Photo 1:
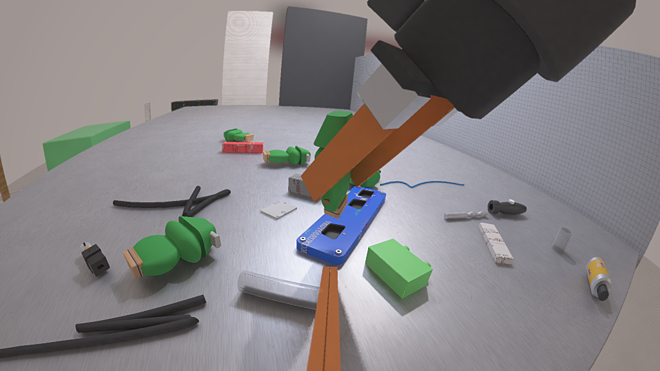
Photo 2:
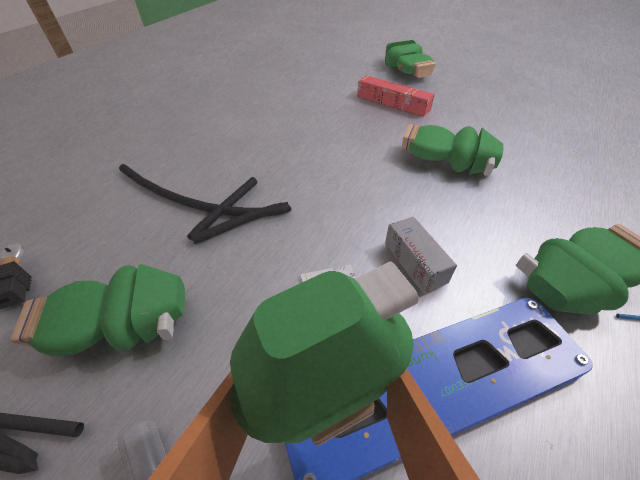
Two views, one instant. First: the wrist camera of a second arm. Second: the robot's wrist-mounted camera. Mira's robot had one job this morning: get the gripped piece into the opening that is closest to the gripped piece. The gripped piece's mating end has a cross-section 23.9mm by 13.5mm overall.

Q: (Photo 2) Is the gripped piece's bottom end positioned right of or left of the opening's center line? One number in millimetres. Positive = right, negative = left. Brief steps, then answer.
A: Leading end at [337, 411], opening at [355, 409]
Gap along the axis ≈ 27.2 mm
Pushed straight in, it lands at [335, 429]
Its miss has a component of 21.1 px left
Scale that way ≈ 2.3 px/mm
Offset = 21.1 / 2.3 = 9.2 mm
Answer: -9.2

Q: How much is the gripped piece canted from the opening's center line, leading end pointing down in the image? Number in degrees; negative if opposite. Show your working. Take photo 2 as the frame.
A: Leading end at [337, 411]
50 mm back along its center line: [323, 361]
If it were straight, that would be at [343, 356]
The difference has a component of 4.5 px down in the image
At about 3.89 px/mm, that's 4.5 / 3.89 = 1.2 mm
Its top leans asin(1.2 / 50) = 1° that way, so its leading end points up in the image
Answer: -1

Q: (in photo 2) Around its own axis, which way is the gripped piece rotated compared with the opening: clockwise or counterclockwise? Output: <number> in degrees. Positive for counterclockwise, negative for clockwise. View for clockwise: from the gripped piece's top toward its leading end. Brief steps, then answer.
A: Across its leading end, its midline runs from [310, 427] to [364, 396]
Matched to the opening, that would run from [309, 424] to [365, 399]
So it's rolled about 6° counterclockwise
Answer: 6

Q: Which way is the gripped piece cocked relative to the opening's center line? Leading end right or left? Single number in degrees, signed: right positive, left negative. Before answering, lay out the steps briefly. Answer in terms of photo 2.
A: Leading end at [337, 411]
50 mm back along its center line: [323, 361]
If it were straight, that would be at [343, 356]
The difference has a component of 20.5 px left
At about 3.95 px/mm, that's 20.5 / 3.95 = 5.2 mm
Its top leans asin(5.2 / 50) = 6° that way, so its leading end points right
Answer: 6

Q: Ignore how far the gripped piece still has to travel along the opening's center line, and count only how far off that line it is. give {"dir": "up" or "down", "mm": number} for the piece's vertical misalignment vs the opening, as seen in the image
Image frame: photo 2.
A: {"dir": "down", "mm": 8.0}

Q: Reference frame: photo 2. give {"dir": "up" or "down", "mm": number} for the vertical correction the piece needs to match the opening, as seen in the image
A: {"dir": "up", "mm": 8.0}

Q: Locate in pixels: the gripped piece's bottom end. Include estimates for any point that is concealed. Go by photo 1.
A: [335, 209]

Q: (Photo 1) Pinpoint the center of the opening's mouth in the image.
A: [332, 230]

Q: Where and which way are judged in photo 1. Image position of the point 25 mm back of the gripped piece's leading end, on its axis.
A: [336, 181]

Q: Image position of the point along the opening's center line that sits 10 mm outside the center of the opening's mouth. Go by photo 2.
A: [357, 402]

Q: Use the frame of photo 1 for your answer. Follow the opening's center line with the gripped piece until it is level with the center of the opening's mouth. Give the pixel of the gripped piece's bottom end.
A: [332, 237]

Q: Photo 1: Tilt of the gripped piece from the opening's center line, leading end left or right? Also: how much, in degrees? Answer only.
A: 3° right

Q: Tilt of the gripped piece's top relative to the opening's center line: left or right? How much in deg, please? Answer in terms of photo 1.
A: 3° left
